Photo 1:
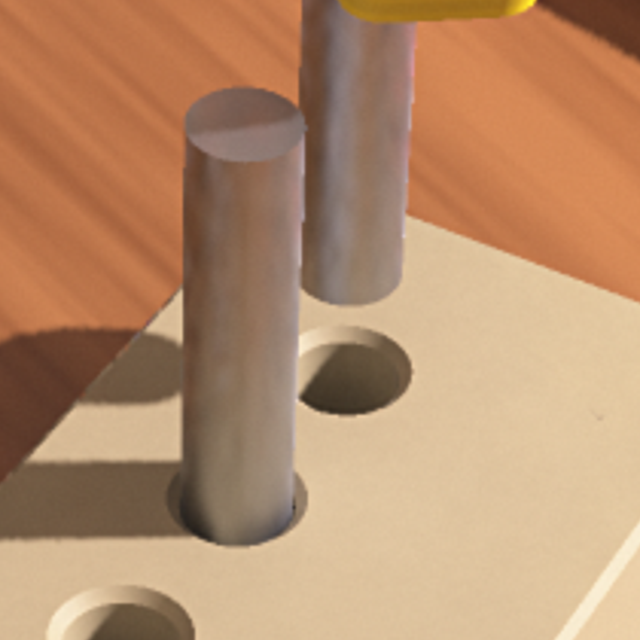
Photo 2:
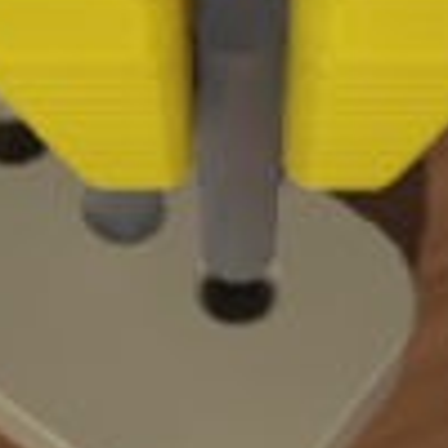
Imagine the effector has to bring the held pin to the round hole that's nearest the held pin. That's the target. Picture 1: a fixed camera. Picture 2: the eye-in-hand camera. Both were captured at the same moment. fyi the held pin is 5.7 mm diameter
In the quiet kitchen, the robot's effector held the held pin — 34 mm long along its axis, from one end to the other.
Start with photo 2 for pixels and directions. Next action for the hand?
It's lined up and straight, so guide it straight in.
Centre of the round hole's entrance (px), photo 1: x=344, y=369
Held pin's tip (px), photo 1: x=347, y=270
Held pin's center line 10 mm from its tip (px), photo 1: x=354, y=122
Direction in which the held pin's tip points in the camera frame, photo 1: [-0.12, 0.74, 0.67]
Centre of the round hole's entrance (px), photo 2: x=238, y=284
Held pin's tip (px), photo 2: x=238, y=247
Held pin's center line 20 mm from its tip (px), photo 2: x=238, y=122
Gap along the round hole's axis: 7.0 mm
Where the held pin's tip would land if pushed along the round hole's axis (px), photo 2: x=238, y=283
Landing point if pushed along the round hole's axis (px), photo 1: x=343, y=369
